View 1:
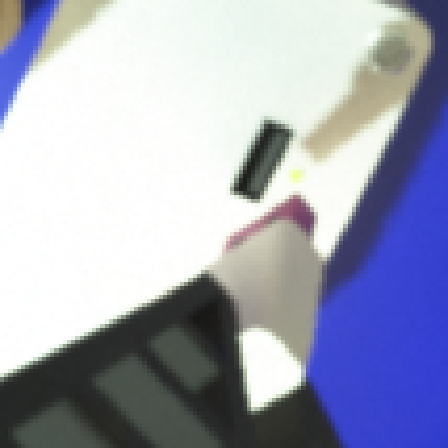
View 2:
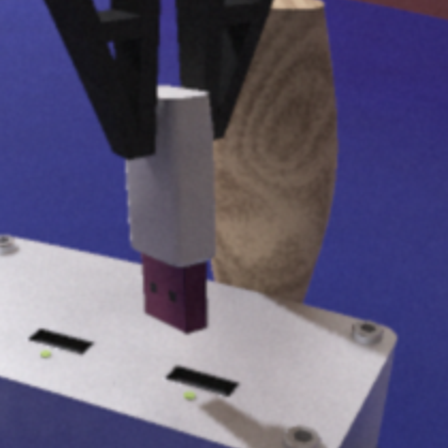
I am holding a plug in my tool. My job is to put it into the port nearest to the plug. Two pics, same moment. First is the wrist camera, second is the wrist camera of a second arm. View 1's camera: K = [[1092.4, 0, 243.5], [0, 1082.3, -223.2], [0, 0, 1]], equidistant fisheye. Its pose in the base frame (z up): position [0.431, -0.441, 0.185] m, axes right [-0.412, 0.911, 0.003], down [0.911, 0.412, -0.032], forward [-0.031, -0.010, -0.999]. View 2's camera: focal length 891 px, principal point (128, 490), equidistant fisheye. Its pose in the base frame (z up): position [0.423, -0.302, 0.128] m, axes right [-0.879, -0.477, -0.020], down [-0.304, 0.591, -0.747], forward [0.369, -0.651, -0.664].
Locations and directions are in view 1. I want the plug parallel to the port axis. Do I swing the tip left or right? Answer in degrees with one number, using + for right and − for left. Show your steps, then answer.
Tip at (271, 226)
20 mm back along its center line: (252, 298)
If it were straight, that would be at (276, 291)
The difference has a component of 24.1 px left
At about 9.14 px/mm, that's 24.1 / 9.14 = 2.6 mm
Its back end leans asin(2.6 / 20) = 7° that way, so its tip points right
=> -7
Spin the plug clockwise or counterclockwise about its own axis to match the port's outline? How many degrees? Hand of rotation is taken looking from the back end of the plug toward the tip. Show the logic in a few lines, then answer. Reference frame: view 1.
Across its tip, its midline runs from (260, 213) to (282, 238)
Matched to the port, that would run from (255, 219) to (287, 233)
So it's rolled about 28° clockwise
=> Counterclockwise, 28°
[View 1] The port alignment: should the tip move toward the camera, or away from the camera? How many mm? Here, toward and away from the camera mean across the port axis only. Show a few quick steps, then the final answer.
View 1: tip at (271, 226), port at (261, 162)
View 2: tip at (175, 320), port at (202, 380)
Let g be the gap along the axis, d the offset away from view 1's camera, and s the offset to the right in view 1
s ≈ 0.7 mm
In view 1 it looks 8.5 mm out along the axis: 0.32 g + 0.95 d - 0.01 s = 8.5
In view 2 it looks 9.7 mm out along the axis: 0.82 g - 0.05 d - 0.56 s = 9.7
Solving: g = 12.6 mm, d = 4.7 mm
=> Toward, 4.7 mm
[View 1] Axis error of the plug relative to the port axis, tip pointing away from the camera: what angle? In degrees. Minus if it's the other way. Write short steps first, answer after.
If it were straight, the plug would be seen about 22° from end-on
It's seen about 25° from end-on
Its back end leans 25 - 22 = 3° away from the camera, so its tip points toward the camera
=> -3
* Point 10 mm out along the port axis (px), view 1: (263, 186)
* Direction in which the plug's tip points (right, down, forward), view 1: [0.13, -0.02, 0.99]
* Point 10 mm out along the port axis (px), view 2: (203, 331)
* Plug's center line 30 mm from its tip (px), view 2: (167, 141)
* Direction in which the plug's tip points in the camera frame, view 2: [0.06, 0.83, 0.56]
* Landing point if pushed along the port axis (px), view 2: (174, 383)
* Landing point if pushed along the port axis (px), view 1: (269, 193)
